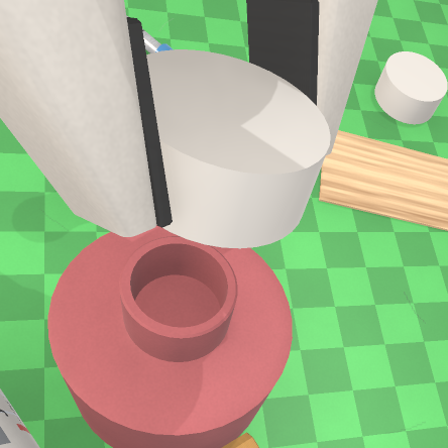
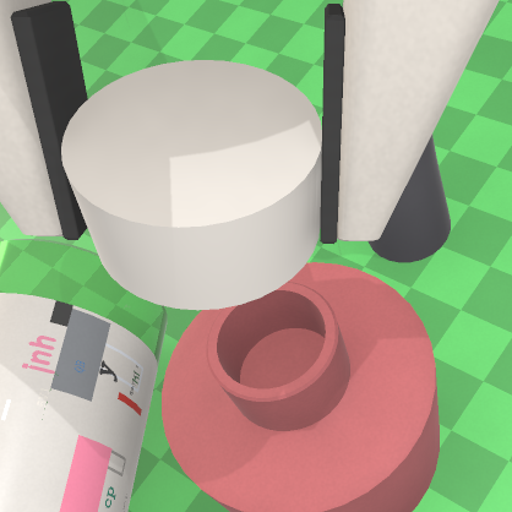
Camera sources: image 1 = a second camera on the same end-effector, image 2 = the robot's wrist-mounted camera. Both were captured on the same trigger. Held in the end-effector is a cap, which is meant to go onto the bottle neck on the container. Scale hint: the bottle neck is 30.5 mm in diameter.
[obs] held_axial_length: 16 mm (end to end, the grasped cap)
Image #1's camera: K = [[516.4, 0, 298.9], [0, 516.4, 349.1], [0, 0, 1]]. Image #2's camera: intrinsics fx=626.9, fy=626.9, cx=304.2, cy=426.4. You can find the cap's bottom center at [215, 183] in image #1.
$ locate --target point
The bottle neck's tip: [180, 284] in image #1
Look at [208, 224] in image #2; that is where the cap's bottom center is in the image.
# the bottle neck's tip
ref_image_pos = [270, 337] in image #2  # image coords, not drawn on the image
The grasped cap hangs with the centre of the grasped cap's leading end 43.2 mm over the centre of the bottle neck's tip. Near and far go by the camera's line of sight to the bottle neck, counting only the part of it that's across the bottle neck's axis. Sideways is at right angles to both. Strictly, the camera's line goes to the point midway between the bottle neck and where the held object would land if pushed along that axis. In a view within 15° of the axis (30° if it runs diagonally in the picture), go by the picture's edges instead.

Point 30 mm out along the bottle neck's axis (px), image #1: [185, 214]
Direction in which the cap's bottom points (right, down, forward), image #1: [-0.30, 0.58, 0.76]
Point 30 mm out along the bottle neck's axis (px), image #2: [225, 253]
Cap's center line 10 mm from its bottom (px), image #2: [199, 170]
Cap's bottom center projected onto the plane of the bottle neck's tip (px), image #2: [279, 356]
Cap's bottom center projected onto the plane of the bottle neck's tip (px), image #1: [199, 292]
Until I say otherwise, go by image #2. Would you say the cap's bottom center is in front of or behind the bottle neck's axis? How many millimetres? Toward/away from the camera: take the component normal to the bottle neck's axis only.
In front, 5 mm
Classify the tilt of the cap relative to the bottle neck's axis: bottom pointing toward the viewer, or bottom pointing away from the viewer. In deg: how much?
Toward, 1 degree
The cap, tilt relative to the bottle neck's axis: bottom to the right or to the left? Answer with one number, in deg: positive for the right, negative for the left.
-14
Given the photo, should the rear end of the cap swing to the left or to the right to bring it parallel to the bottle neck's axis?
Left
